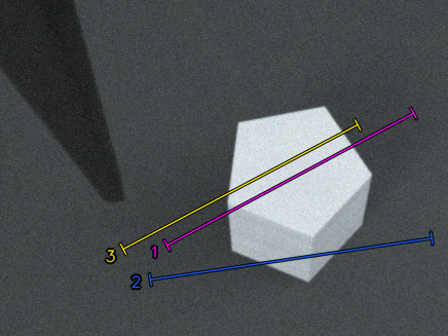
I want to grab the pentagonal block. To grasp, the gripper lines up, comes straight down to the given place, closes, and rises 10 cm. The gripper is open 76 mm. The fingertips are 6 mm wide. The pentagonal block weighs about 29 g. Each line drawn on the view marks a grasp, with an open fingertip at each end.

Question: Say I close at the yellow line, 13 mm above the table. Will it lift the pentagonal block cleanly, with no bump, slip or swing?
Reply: Yes.
